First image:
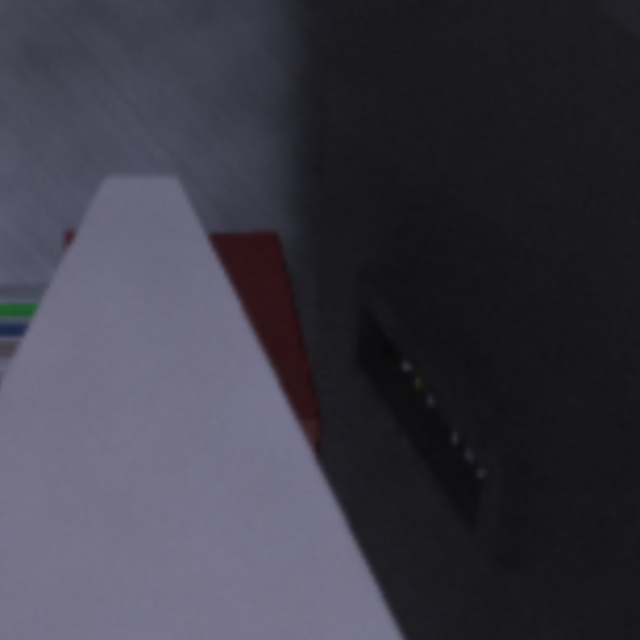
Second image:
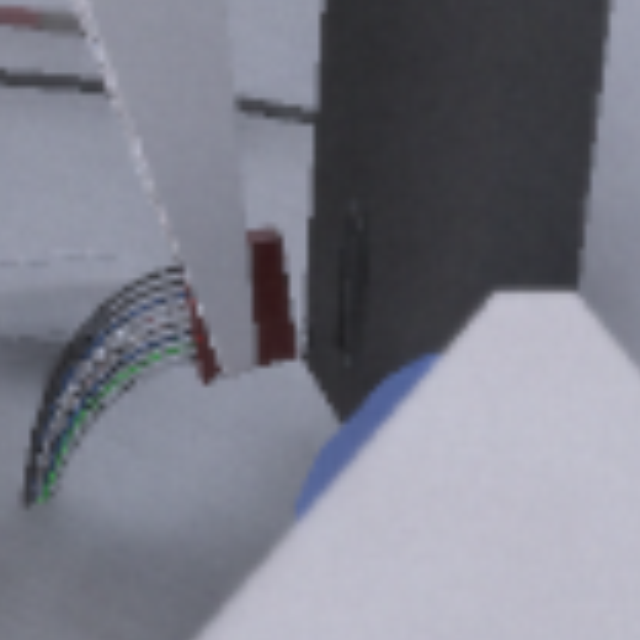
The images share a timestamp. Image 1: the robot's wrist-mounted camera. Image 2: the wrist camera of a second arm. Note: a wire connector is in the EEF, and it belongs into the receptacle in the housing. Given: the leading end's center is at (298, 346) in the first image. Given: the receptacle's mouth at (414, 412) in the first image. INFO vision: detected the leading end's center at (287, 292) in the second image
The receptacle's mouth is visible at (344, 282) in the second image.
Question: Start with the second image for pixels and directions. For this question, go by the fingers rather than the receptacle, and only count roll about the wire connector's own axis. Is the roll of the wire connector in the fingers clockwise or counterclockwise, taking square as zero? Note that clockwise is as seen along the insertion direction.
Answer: Clockwise
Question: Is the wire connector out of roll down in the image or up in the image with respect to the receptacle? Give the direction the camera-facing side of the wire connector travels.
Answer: Down
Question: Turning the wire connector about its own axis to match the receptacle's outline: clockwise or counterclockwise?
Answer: Counterclockwise
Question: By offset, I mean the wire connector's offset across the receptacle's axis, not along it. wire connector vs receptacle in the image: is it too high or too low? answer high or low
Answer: low
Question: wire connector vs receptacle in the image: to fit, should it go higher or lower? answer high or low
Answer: high
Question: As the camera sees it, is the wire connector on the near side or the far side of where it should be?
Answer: the far side
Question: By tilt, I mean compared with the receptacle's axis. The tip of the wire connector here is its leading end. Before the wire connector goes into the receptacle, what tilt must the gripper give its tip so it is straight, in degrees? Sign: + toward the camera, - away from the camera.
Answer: -3°
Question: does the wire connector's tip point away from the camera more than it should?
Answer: no
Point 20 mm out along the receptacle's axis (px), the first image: (115, 462)
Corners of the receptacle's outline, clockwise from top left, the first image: (360, 298), (483, 472), (475, 540), (356, 361)
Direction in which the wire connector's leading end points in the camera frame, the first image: [1.00, -0.05, 0.03]
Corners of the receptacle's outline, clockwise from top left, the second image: (344, 209), (353, 220), (344, 355), (335, 342)
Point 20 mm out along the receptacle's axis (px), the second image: (204, 283)
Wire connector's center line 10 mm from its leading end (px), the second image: (219, 306)
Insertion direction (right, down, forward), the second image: [0.95, -0.04, 0.30]
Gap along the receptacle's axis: 7 mm
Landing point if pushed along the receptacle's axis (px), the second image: (335, 292)
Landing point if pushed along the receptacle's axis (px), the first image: (402, 329)
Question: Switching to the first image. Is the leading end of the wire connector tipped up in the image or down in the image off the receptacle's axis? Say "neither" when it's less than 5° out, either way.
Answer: Down
